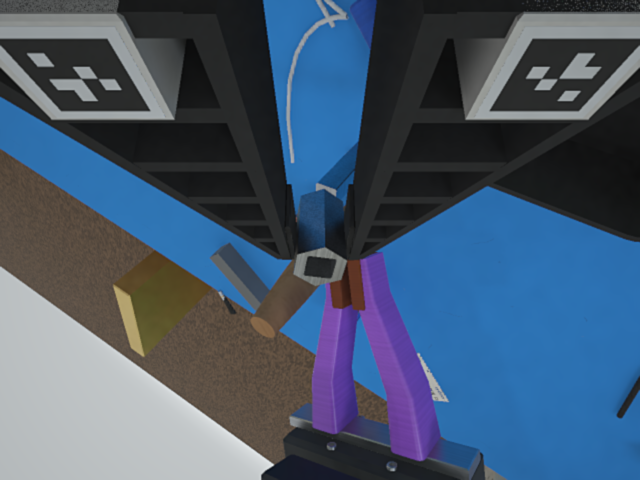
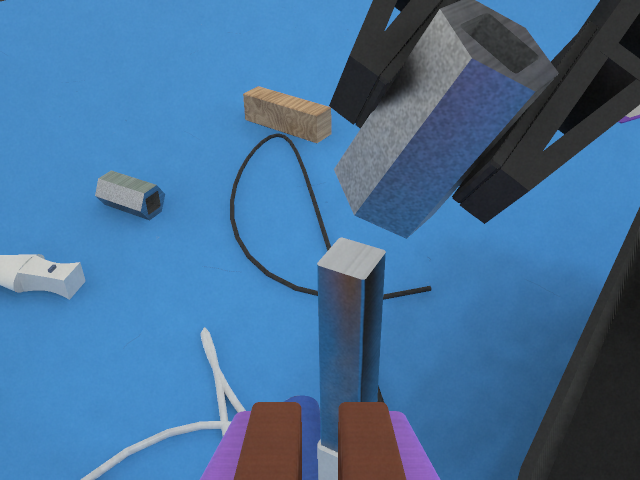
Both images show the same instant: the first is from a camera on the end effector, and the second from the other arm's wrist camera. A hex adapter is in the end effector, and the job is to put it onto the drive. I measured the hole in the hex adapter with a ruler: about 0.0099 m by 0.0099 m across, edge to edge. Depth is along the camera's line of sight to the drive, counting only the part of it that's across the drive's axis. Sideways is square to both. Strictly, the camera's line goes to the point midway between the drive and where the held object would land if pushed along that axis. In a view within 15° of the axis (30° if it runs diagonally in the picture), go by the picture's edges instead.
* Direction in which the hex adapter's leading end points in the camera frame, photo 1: [0.00, -0.68, 0.73]
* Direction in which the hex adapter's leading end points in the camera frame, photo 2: [-0.42, 0.58, 0.69]
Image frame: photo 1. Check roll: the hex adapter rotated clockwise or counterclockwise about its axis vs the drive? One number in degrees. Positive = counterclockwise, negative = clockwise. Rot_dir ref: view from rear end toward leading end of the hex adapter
-8
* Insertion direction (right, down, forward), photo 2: [0.01, 0.81, 0.59]
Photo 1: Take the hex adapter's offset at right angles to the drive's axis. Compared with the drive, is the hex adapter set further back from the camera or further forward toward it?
Further forward
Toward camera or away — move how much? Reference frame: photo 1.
5 mm away from the camera.
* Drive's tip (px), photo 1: (325, 195)
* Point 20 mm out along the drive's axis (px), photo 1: (301, 222)
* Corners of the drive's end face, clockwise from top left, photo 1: (316, 182), (336, 189), (334, 207), (315, 200)
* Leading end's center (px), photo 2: (383, 193)
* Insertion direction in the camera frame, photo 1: [0.49, -0.59, 0.64]
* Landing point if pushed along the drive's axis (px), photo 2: (380, 252)
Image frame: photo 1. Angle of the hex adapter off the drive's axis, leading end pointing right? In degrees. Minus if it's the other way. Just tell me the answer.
-25
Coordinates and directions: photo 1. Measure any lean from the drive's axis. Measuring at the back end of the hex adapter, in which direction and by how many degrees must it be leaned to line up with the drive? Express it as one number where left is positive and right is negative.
+25°
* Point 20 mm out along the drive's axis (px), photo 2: (353, 158)
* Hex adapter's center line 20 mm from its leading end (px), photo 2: (449, 107)
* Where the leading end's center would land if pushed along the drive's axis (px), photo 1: (334, 191)
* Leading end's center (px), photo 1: (319, 207)
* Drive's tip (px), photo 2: (351, 257)
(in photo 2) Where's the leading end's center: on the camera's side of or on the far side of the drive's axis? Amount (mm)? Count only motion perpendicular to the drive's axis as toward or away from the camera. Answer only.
2 mm to the far side
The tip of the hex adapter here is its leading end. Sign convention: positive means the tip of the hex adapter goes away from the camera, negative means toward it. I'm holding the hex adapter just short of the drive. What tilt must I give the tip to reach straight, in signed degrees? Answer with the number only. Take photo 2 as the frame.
-12
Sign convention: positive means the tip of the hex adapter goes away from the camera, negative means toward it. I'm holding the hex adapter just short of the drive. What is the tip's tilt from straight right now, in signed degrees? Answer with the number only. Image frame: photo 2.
12
